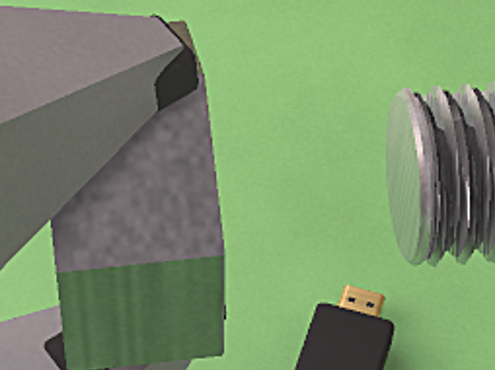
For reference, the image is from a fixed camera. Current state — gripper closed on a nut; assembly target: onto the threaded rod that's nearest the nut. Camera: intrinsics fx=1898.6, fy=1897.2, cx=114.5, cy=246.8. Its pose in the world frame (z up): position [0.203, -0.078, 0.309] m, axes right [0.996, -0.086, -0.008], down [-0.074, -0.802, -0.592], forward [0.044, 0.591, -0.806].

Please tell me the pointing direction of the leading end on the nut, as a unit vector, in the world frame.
[1.00, 0.01, 0.03]
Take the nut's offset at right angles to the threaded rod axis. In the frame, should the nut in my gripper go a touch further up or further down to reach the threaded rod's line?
down
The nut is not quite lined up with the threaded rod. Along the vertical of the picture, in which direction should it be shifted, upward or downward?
Downward
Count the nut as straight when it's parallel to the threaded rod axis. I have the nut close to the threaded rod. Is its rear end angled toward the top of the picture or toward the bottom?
Bottom
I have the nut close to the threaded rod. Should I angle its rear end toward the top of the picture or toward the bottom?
Top
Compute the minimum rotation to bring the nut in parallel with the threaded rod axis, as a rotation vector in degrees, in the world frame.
[0, 2, -1]
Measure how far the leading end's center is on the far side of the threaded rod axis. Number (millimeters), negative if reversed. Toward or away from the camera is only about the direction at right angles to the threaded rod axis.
0
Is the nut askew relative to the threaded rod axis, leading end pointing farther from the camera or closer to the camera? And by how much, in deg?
Closer, 1 degree
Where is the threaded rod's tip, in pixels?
[402, 178]
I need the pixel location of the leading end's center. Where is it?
[205, 186]
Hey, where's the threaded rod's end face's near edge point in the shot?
[419, 177]
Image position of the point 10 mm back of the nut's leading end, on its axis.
[113, 195]
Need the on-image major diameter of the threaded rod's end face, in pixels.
166 px
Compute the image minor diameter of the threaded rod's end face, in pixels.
33 px
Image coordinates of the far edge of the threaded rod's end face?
[386, 179]
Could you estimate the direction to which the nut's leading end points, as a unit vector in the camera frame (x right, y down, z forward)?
[0.99, -0.11, 0.03]
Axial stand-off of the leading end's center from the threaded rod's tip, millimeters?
21 mm
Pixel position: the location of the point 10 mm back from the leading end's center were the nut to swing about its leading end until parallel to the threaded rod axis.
[113, 193]
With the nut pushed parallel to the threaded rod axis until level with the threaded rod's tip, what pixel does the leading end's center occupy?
[400, 172]
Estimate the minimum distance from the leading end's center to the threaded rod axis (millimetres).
1 mm
